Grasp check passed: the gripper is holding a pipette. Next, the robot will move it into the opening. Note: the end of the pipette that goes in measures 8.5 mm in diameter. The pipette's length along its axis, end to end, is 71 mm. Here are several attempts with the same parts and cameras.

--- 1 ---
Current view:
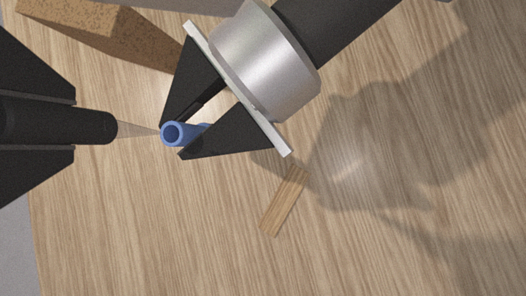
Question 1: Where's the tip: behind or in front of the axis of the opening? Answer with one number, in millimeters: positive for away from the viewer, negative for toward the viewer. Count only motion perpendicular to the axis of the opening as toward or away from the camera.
0
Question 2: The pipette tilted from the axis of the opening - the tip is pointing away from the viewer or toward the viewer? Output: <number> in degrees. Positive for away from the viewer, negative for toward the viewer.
0
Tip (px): (159, 132)
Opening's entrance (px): (171, 133)
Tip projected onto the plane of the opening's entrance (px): (171, 133)

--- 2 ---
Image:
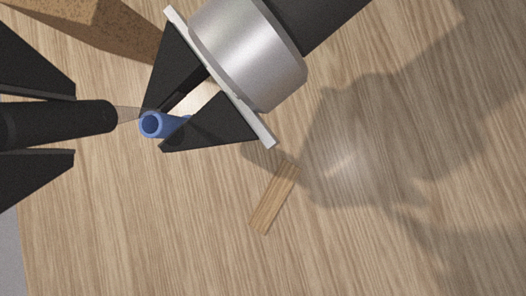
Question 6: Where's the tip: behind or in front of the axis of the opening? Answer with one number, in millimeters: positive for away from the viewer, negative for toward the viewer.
-6
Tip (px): (159, 110)
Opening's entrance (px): (150, 124)
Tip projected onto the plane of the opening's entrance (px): (162, 111)

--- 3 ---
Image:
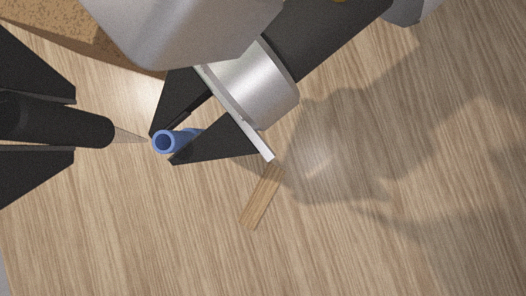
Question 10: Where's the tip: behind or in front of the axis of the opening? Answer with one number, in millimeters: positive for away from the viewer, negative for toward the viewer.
-1
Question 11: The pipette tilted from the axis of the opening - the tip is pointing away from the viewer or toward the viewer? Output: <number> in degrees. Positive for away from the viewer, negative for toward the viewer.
1
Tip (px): (146, 140)
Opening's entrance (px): (163, 142)
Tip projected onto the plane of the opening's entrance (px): (164, 140)

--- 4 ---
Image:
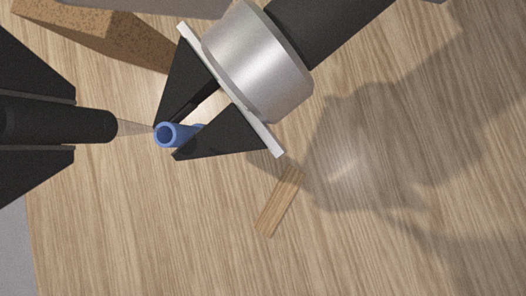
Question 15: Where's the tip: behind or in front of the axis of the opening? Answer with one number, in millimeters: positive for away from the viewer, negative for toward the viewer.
-4
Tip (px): (159, 130)
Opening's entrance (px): (164, 134)
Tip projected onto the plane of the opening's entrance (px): (170, 131)
